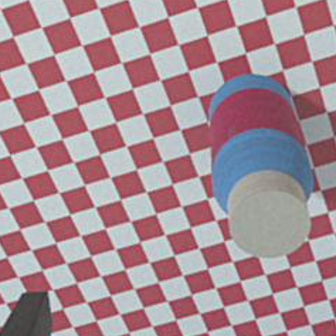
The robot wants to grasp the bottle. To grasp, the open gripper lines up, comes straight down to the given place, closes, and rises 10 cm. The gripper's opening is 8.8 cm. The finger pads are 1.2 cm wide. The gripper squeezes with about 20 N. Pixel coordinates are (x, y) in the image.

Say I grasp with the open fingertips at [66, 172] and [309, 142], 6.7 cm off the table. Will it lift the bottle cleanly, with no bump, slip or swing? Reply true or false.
false
